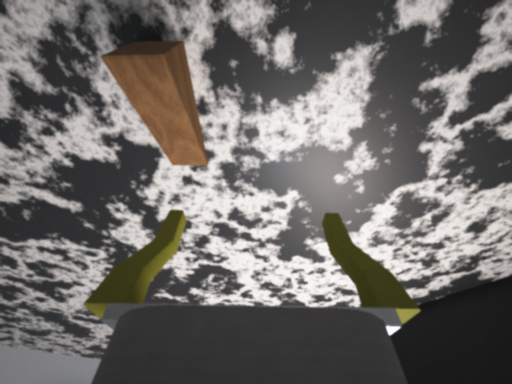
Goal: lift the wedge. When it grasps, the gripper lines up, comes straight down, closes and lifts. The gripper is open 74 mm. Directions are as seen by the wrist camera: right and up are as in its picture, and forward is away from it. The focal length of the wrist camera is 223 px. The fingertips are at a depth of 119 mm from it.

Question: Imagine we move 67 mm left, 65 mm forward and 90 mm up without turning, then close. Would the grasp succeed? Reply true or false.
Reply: true

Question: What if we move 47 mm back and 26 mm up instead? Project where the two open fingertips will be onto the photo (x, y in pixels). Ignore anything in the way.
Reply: (139, 151) and (366, 156)

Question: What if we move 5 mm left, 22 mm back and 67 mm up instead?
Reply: (156, 67) and (326, 71)

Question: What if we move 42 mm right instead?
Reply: (263, 216) and (401, 218)
